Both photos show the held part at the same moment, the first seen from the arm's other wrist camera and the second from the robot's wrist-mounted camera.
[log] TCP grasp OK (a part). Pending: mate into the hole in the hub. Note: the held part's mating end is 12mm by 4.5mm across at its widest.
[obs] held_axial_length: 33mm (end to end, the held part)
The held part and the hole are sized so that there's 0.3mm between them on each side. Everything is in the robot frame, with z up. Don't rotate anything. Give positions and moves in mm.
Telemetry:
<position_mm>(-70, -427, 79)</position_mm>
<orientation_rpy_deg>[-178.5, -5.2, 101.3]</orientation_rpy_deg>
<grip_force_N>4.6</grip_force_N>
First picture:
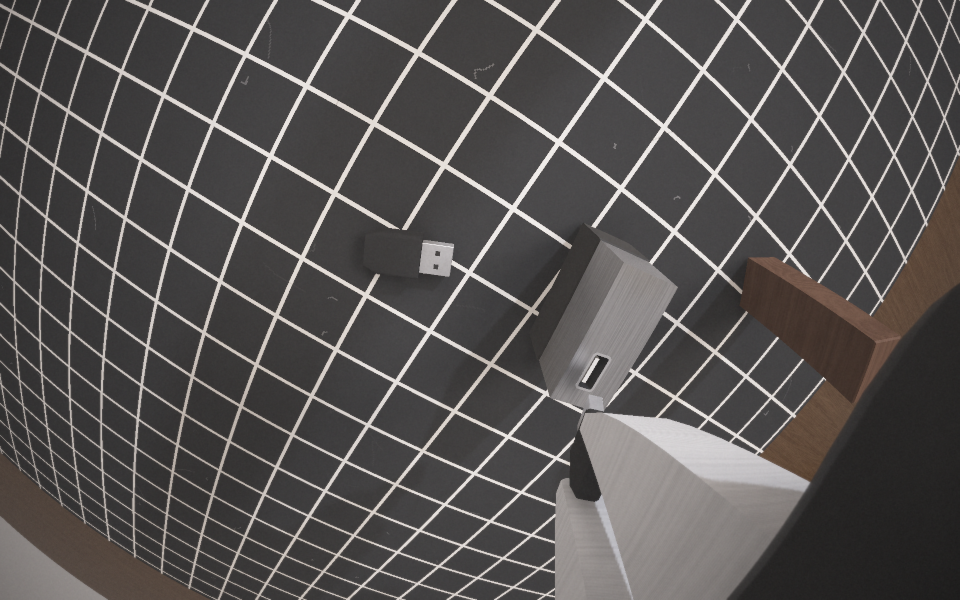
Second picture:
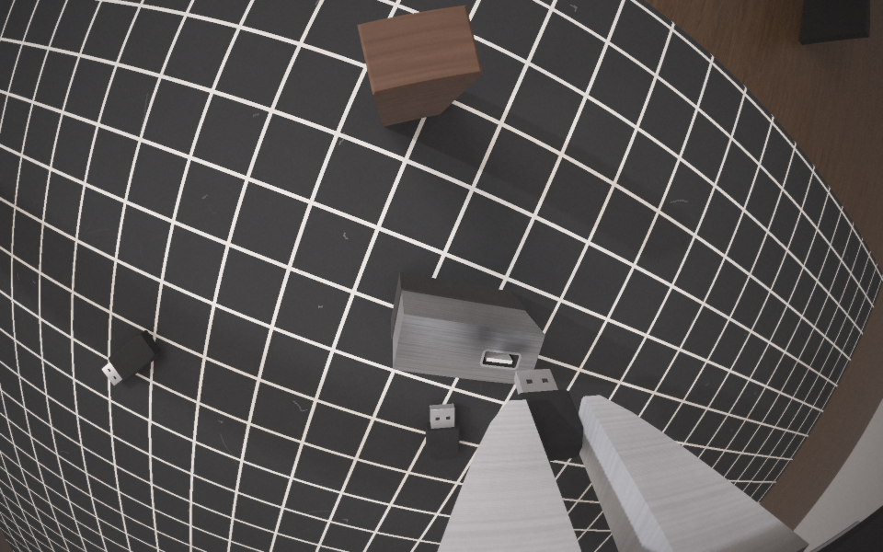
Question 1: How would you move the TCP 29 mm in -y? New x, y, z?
(-70, -456, 79)
